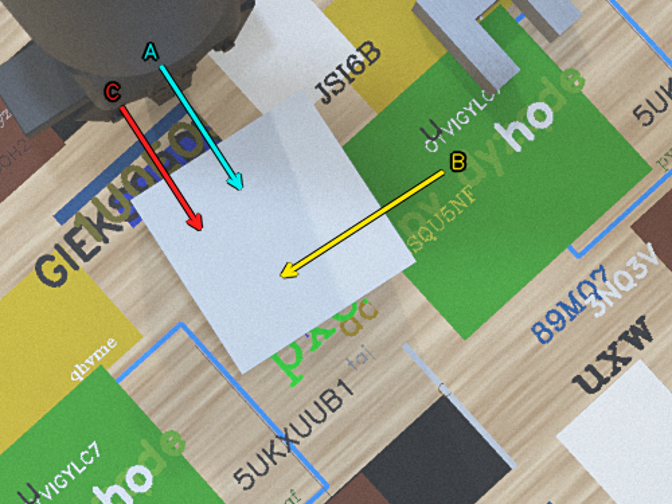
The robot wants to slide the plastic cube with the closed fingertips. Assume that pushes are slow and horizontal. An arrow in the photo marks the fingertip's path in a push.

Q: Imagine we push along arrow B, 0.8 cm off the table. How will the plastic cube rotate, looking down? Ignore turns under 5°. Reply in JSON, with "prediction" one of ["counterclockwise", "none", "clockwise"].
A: {"prediction": "clockwise"}
